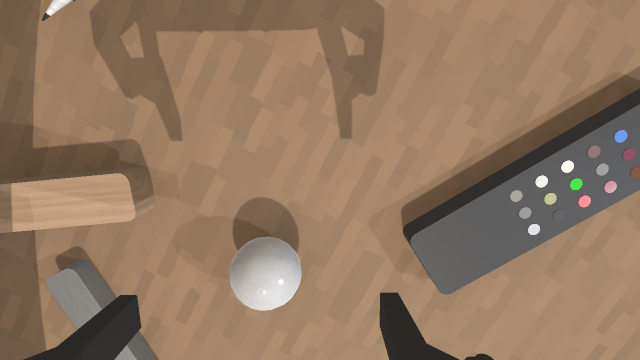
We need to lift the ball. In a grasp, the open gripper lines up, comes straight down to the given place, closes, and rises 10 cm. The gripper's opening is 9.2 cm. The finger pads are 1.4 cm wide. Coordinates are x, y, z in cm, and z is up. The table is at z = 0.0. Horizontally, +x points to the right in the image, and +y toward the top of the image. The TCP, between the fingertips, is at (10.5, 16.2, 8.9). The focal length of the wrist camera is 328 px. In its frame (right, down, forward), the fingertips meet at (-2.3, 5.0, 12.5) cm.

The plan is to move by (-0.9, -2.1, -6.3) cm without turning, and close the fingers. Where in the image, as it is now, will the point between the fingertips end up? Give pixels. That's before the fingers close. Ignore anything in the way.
(264, 279)

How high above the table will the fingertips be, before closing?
2.6 cm

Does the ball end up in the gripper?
Yes.
